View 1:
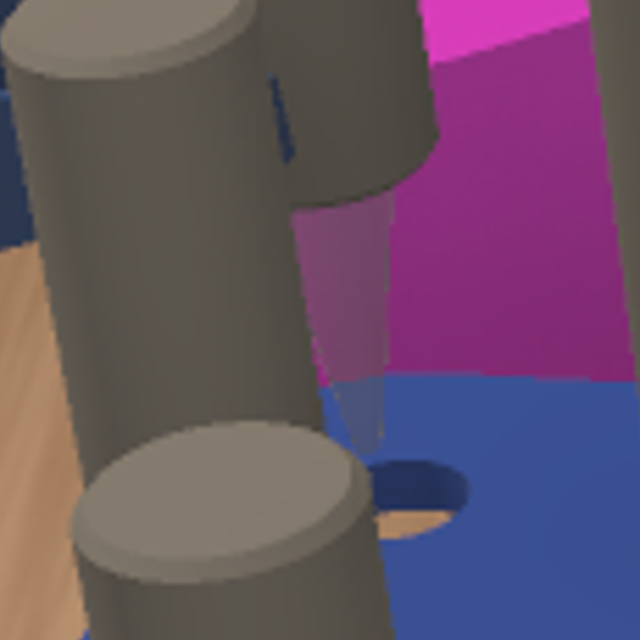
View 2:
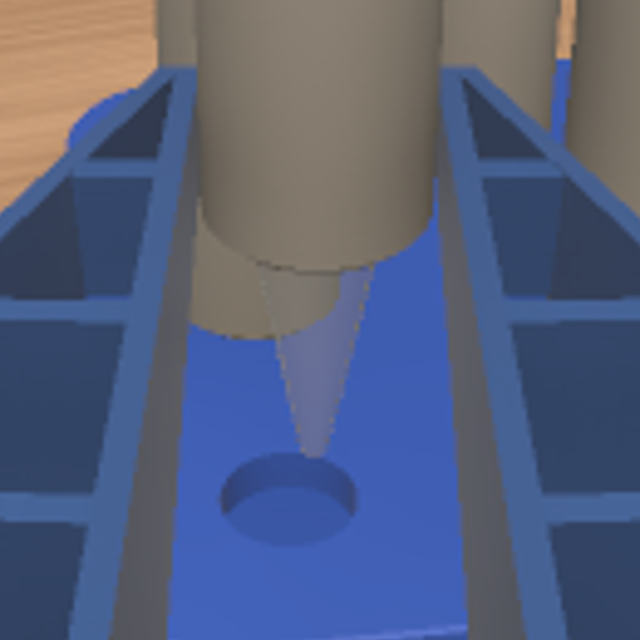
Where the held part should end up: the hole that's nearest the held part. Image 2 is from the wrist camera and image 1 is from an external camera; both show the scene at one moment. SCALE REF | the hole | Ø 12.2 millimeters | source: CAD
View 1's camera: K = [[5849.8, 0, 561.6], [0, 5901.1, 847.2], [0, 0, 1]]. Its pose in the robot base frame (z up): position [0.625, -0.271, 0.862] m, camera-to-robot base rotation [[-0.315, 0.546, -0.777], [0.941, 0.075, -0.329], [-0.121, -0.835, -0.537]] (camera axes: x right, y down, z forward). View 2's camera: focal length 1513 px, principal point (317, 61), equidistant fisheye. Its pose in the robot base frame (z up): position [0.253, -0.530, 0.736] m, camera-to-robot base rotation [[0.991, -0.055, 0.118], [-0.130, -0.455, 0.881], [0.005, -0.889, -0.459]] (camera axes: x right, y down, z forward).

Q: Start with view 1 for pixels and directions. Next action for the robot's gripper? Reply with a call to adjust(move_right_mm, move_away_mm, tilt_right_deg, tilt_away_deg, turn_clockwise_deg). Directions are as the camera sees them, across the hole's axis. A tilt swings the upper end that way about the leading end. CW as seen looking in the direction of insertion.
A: adjust(1.2, 1.8, 0, 0, 0)
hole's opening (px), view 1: (392, 499)
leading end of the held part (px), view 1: (368, 447)
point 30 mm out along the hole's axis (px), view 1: (336, 147)
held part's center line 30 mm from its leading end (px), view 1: (311, 90)
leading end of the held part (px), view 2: (313, 450)
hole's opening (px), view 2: (288, 498)
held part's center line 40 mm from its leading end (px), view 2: (318, 30)
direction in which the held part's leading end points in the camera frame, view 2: [-0.01, 0.89, 0.46]
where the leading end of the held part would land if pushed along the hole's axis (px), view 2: (313, 498)
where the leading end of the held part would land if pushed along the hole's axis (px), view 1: (378, 513)
